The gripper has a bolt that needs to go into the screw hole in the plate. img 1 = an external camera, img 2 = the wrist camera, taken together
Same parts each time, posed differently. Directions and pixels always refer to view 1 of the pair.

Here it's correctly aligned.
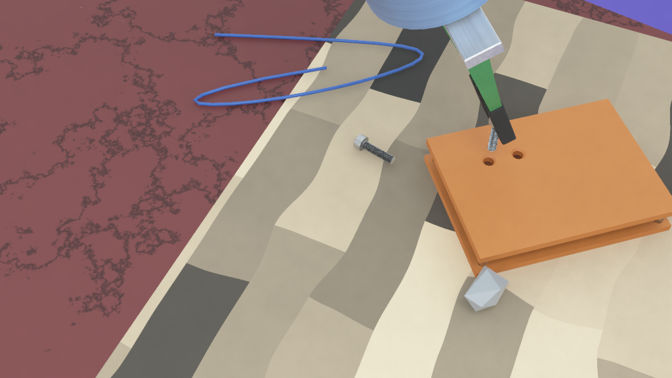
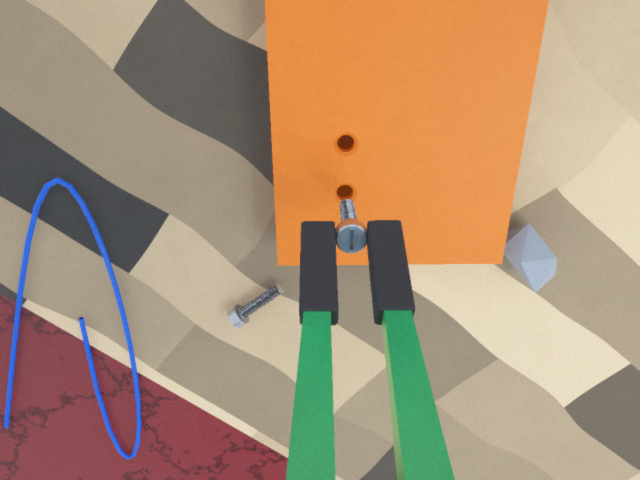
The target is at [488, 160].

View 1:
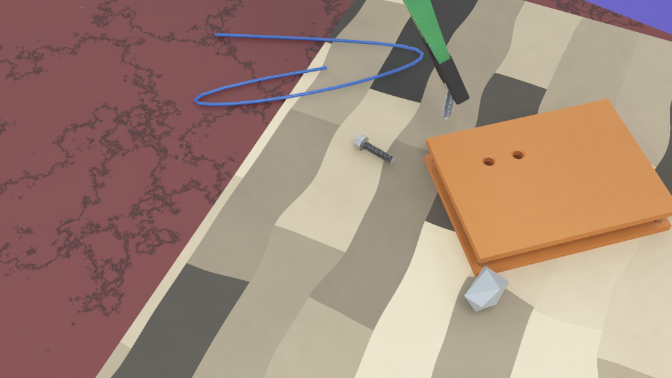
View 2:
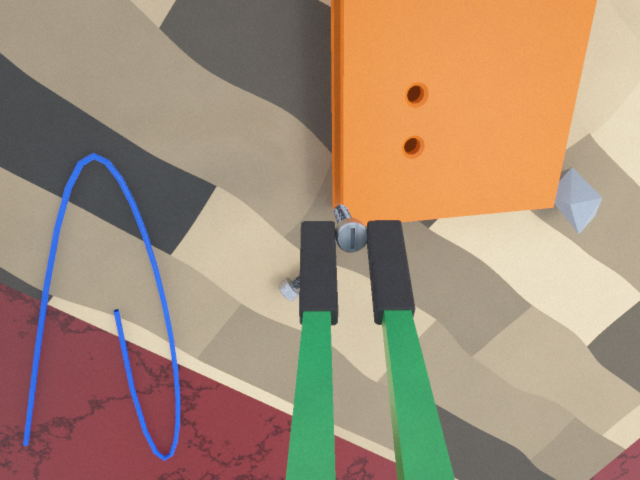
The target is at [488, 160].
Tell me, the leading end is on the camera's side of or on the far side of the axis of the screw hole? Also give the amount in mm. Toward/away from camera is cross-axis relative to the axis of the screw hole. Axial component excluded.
Far side, 17.5 mm

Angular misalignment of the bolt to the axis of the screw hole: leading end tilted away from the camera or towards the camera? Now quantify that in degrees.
Towards, 7 degrees

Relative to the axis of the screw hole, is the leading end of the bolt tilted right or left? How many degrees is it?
Left, 3 degrees

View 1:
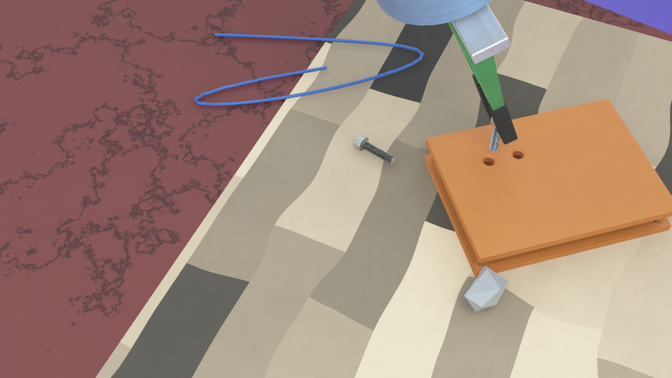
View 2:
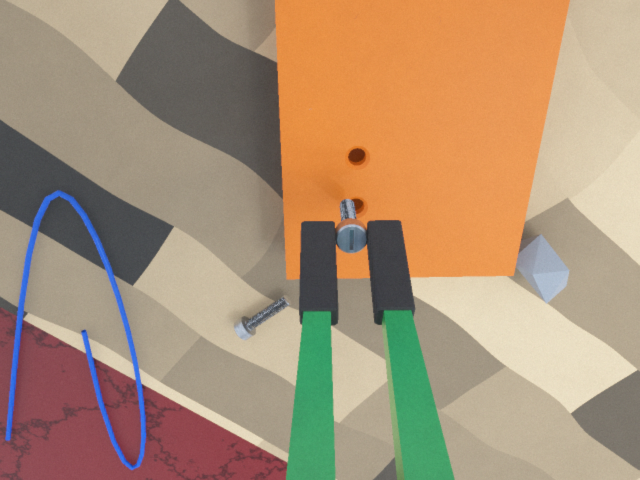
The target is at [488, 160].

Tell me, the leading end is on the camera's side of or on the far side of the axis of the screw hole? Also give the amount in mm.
Far side, 4.8 mm

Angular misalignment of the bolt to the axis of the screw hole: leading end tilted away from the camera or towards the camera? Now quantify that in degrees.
Towards, 1 degree

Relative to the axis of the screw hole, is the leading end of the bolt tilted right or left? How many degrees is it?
Left, 1 degree

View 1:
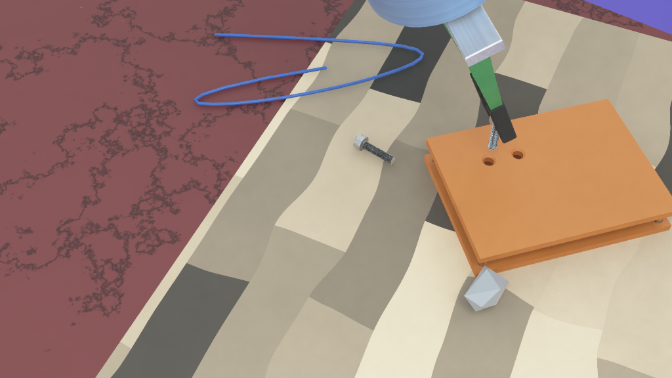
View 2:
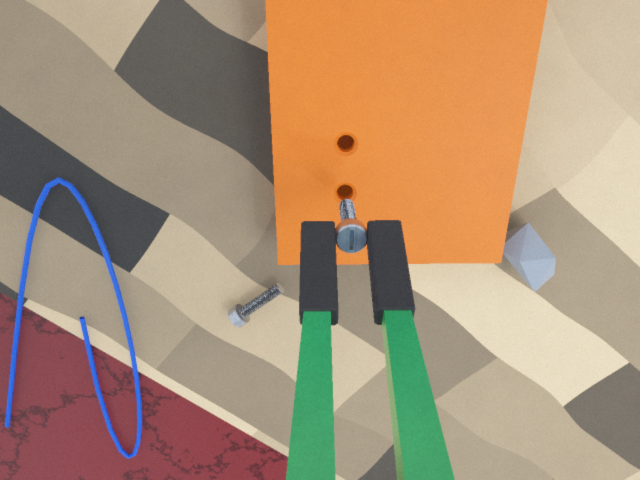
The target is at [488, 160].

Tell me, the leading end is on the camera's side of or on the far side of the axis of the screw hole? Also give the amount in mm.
Far side, 0.3 mm

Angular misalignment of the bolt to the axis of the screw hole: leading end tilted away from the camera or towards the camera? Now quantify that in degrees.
0 degrees

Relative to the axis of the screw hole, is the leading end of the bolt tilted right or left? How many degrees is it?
0 degrees

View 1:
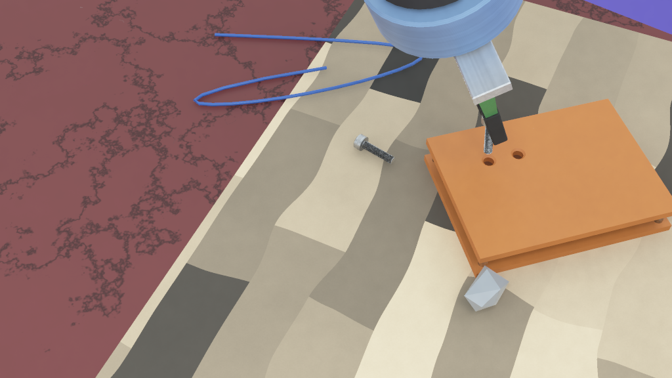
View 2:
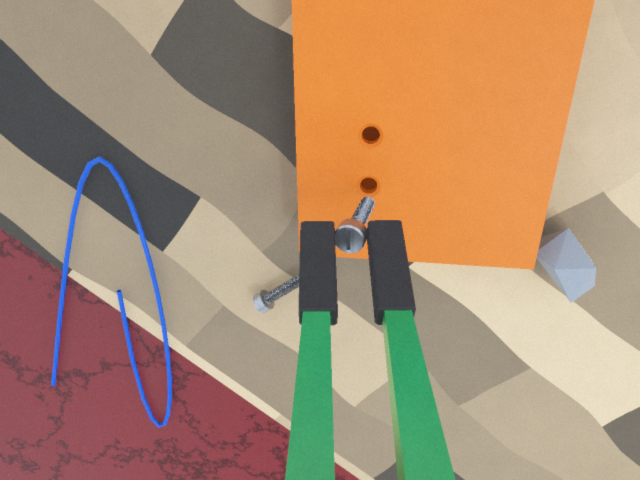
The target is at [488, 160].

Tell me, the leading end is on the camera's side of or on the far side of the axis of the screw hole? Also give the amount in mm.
Camera's side, 1.4 mm

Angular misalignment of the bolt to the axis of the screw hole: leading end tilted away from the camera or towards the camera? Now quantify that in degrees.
Towards, 7 degrees

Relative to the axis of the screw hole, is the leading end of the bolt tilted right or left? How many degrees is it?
Right, 6 degrees

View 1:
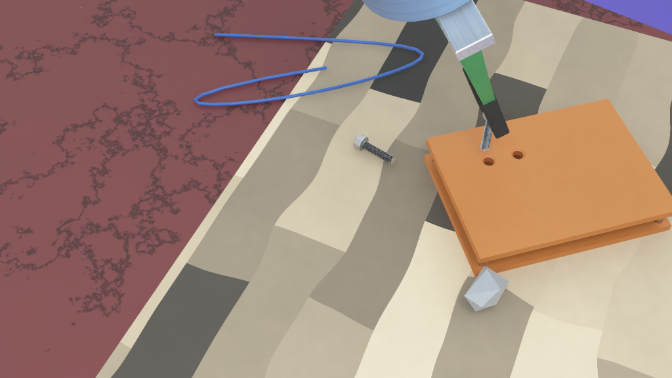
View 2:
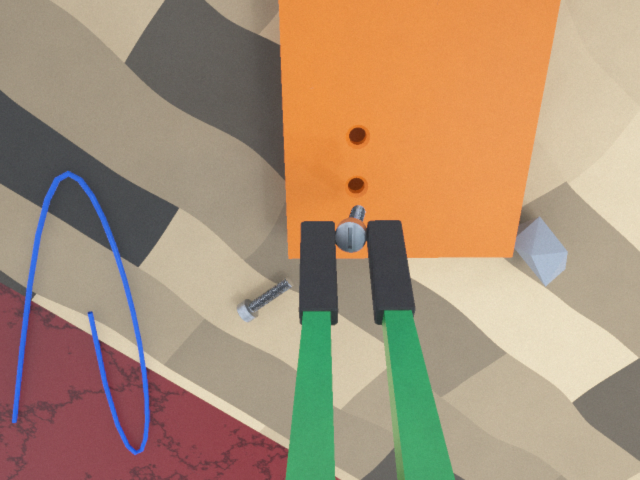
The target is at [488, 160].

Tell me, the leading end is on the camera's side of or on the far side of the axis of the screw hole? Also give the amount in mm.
Camera's side, 2.1 mm

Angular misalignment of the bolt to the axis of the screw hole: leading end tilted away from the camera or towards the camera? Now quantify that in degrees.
Towards, 11 degrees

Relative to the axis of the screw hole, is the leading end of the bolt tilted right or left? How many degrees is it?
0 degrees
